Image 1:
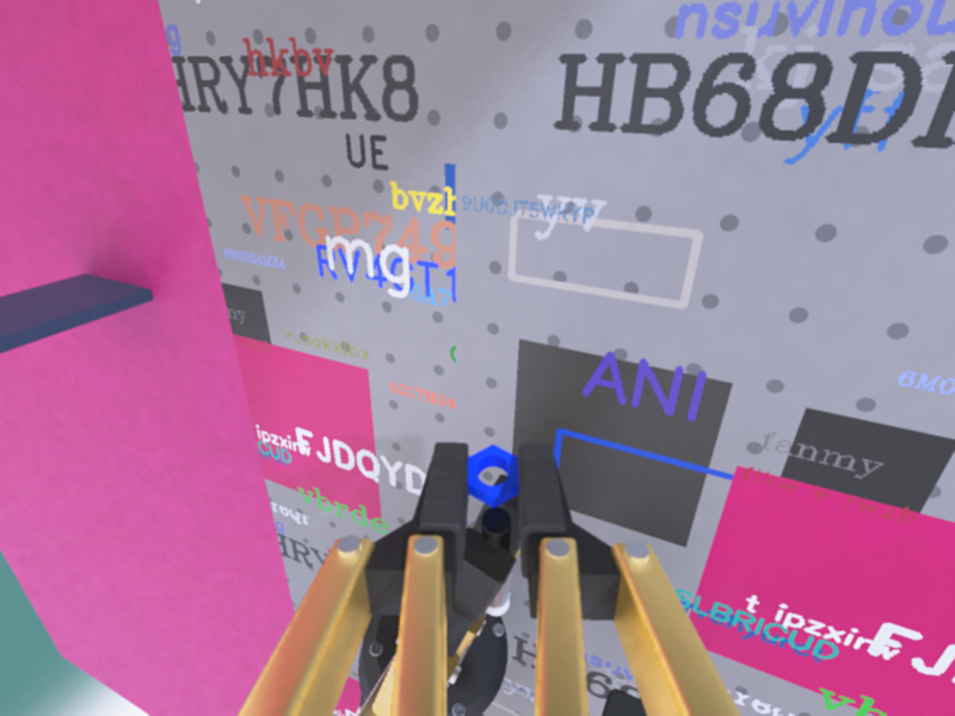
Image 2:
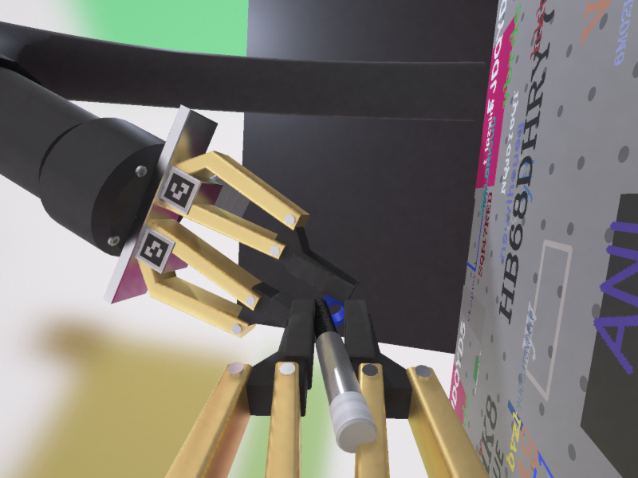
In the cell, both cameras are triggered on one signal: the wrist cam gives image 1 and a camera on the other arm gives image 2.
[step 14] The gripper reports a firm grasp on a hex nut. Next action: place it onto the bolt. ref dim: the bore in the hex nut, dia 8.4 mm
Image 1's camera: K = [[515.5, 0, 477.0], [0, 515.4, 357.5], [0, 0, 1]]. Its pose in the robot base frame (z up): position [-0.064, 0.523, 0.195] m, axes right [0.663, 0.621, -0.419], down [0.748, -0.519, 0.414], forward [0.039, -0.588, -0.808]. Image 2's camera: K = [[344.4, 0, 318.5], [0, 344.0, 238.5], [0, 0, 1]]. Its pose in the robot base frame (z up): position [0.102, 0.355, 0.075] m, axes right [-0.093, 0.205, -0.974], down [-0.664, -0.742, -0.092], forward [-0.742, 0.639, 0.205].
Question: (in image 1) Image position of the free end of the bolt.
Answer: (496, 520)
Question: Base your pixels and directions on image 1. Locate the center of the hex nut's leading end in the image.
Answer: (493, 481)
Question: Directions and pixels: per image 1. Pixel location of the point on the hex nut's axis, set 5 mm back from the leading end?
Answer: (493, 473)
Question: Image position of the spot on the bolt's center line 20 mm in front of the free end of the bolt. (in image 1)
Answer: (496, 483)
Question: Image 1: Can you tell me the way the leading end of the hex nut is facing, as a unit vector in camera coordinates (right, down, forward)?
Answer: [0.03, 0.60, 0.80]
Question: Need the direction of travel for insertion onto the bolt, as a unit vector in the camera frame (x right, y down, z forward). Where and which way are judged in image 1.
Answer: [0.03, 0.66, 0.75]
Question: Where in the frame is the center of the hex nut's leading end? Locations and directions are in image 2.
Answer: (336, 313)
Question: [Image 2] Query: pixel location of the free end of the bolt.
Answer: (317, 305)
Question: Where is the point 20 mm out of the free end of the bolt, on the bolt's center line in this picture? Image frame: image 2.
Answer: (312, 287)
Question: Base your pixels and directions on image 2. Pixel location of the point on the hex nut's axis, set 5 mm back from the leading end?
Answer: (333, 308)
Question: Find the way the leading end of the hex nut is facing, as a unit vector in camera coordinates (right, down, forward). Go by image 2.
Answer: [0.19, 0.27, -0.94]
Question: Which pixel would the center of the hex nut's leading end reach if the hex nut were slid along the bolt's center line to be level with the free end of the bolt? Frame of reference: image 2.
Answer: (337, 315)
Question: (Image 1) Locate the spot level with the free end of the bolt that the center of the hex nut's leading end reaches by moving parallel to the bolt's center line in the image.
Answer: (493, 485)
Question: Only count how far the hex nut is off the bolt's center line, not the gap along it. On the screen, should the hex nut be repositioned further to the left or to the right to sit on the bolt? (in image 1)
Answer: It should be repositioned further to the right.
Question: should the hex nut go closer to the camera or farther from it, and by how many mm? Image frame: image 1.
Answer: closer to the camera, 9.7 mm
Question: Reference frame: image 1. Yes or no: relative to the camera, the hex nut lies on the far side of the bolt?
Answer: Yes
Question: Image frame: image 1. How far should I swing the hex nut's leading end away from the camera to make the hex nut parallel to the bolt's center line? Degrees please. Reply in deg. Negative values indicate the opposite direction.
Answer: -3.8
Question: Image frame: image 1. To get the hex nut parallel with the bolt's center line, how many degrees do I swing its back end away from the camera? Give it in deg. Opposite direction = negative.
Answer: 3.8
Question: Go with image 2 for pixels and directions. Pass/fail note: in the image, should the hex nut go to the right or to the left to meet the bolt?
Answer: To the left
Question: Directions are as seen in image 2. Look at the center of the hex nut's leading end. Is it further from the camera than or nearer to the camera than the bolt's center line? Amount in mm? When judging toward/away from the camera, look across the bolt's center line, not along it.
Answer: further, 7.4 mm
